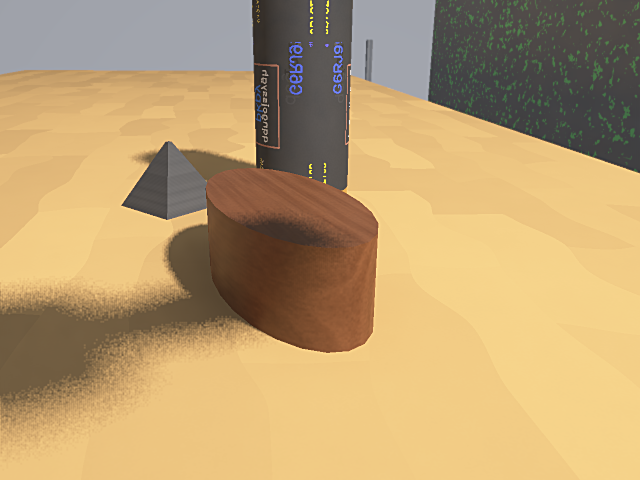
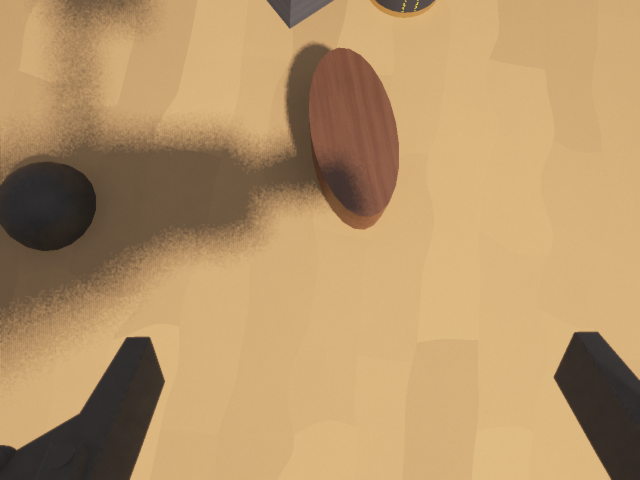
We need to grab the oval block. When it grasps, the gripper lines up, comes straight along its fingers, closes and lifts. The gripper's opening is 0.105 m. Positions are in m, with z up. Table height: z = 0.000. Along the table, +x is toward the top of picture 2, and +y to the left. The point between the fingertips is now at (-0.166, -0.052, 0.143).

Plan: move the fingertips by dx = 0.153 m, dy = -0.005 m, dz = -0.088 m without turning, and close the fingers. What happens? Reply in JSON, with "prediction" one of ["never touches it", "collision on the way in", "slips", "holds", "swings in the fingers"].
{"prediction": "never touches it"}

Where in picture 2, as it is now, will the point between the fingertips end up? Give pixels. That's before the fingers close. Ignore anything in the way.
(350, 46)

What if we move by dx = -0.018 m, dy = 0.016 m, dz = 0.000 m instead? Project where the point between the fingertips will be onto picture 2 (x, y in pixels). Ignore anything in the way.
(298, 434)

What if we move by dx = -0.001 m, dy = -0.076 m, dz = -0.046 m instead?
(557, 351)

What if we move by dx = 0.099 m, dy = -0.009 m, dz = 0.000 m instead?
(382, 20)
